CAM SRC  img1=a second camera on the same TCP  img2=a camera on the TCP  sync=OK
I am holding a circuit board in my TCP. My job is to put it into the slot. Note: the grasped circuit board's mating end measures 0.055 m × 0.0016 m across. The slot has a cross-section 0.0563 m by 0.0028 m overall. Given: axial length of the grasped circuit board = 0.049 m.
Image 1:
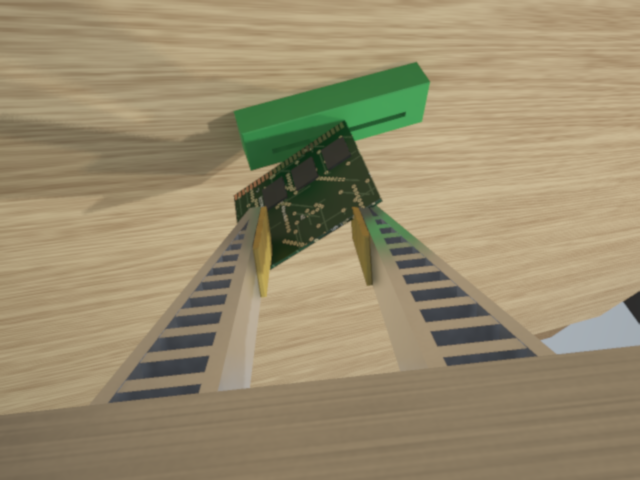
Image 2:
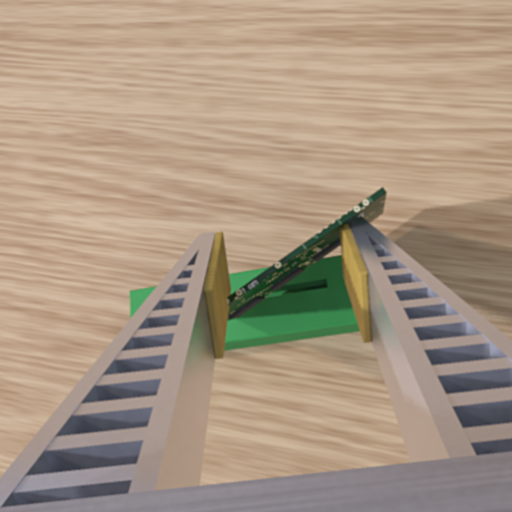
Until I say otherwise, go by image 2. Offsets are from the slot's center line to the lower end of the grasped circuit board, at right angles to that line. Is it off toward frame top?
Yes
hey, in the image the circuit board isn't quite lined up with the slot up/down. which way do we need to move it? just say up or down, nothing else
down
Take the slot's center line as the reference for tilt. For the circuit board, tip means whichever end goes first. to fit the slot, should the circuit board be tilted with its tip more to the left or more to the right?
right
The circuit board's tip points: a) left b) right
a
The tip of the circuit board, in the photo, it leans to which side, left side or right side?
left
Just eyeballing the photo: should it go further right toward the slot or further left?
It should go further left.
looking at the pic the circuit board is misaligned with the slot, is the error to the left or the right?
to the right
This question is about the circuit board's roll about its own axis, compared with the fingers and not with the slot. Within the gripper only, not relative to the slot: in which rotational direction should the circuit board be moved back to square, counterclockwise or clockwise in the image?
Clockwise
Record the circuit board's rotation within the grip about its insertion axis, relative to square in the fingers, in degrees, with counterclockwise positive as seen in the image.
+29°
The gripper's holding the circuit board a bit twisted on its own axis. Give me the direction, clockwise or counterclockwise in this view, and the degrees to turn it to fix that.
Clockwise, 29°
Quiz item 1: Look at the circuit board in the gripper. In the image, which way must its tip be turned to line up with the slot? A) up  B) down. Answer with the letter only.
B
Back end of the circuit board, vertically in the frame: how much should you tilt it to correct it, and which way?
14°, up
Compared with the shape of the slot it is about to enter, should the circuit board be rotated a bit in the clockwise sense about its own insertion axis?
Yes
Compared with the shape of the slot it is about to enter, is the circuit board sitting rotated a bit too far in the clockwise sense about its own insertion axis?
No
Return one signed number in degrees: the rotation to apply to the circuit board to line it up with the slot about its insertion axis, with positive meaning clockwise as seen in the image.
27
